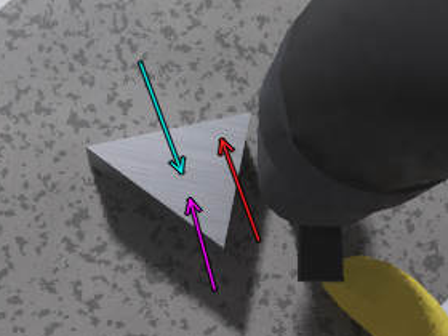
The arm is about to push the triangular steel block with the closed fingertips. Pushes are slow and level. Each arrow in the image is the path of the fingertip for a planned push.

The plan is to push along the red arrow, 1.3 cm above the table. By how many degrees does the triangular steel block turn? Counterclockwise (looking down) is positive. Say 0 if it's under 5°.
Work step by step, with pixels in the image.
The push goes from (258, 240) to (221, 140).
In the image, it goes mostly up.
The center of mass is at (184, 175).
The push's line passes right of the center of mass.
Pushing up, right of the center of mass, turns it counterclockwise.
Answer: 19
